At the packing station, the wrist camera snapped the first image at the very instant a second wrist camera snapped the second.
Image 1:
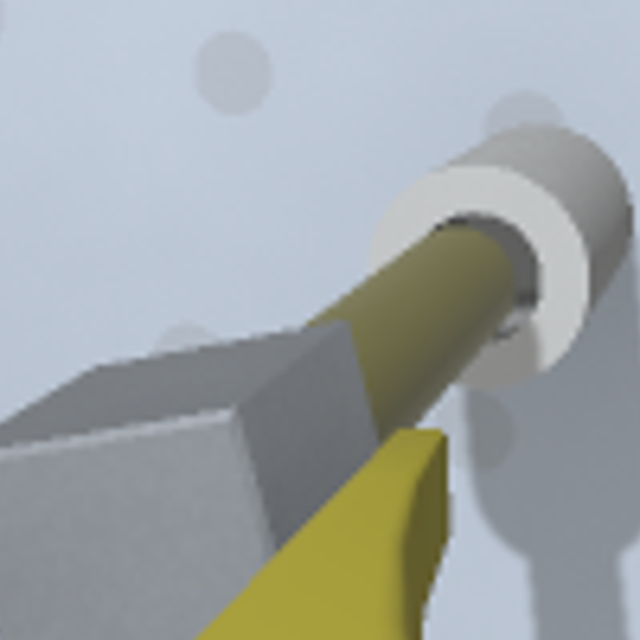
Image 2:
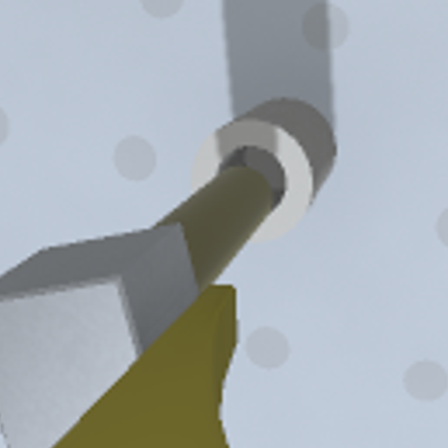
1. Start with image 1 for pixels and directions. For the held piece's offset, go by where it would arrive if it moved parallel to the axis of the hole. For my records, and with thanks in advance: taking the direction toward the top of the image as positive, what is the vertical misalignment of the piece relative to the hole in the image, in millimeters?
+1.1 mm
